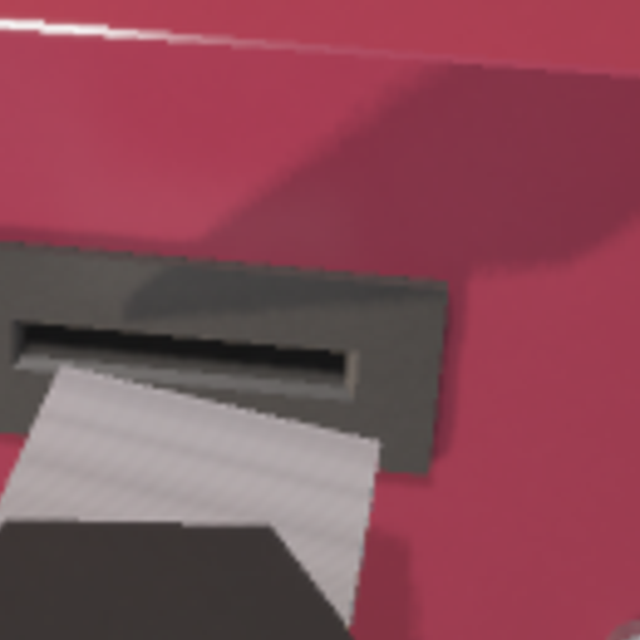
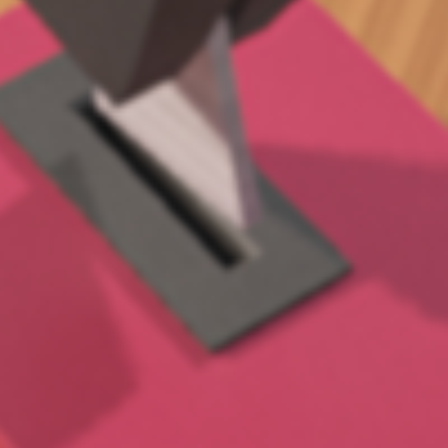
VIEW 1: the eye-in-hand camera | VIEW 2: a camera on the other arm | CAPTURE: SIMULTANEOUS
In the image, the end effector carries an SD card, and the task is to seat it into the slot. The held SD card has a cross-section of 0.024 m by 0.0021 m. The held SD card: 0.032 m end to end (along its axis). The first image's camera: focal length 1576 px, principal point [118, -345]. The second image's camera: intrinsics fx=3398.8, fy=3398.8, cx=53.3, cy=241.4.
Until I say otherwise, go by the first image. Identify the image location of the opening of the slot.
[182, 360]

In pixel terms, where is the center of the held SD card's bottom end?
[216, 412]

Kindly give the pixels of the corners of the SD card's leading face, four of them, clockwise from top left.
[61, 363], [381, 440], [378, 463], [61, 385]

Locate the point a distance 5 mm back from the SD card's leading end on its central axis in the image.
[200, 464]

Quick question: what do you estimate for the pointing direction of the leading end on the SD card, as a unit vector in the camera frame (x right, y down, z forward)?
[0.28, -0.29, 0.91]

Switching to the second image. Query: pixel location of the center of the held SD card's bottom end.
[178, 162]

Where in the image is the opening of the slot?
[161, 178]

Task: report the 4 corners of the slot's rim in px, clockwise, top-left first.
[74, 106], [99, 92], [252, 252], [226, 267]

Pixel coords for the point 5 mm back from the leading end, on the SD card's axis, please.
[170, 123]

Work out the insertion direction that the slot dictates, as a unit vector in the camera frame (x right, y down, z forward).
[0.03, 0.62, 0.78]

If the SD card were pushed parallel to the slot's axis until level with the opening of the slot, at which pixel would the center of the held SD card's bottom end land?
[178, 196]

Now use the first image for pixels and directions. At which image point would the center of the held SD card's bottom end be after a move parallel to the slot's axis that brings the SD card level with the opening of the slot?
[218, 363]

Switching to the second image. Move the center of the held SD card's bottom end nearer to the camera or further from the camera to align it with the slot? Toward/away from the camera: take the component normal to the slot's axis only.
Further

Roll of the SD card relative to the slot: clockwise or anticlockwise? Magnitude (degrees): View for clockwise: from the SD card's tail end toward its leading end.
0 degrees

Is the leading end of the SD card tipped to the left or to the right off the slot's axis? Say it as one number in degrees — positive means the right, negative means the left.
8

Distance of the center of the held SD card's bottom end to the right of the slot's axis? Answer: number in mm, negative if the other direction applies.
1.6

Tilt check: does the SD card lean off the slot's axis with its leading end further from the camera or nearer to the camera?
Nearer

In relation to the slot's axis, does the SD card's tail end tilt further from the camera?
Yes

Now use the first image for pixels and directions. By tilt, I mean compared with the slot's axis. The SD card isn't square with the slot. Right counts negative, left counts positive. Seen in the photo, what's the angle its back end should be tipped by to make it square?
-11°
